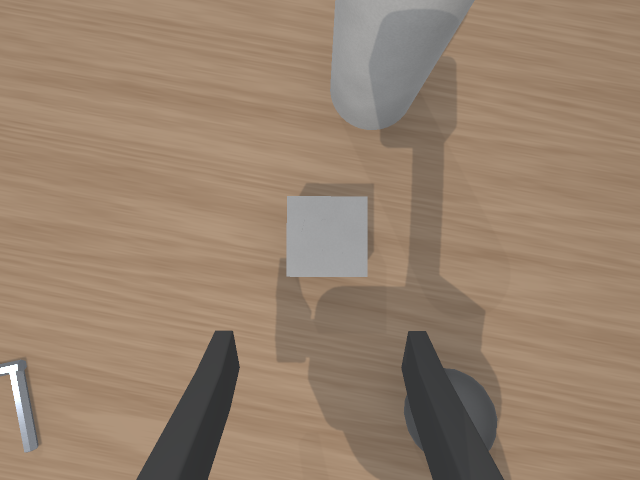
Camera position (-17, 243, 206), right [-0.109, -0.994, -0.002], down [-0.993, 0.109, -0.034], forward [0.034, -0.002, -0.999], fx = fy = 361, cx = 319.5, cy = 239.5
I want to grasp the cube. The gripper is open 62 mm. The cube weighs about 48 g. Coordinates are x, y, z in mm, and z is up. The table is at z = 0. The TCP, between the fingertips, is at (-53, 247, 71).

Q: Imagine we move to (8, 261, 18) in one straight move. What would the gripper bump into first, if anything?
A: The cube

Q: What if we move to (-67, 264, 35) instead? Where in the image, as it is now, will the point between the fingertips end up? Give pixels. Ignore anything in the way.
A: (289, 362)
